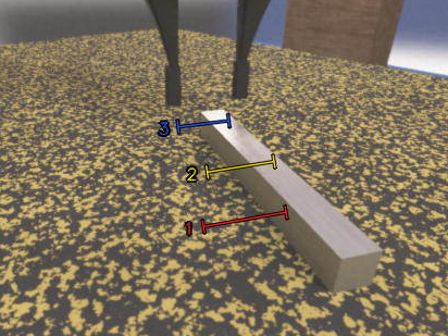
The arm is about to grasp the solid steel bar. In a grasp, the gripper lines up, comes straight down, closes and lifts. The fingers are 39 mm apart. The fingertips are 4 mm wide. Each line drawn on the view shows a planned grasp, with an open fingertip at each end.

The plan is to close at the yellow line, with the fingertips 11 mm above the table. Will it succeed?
Yes.
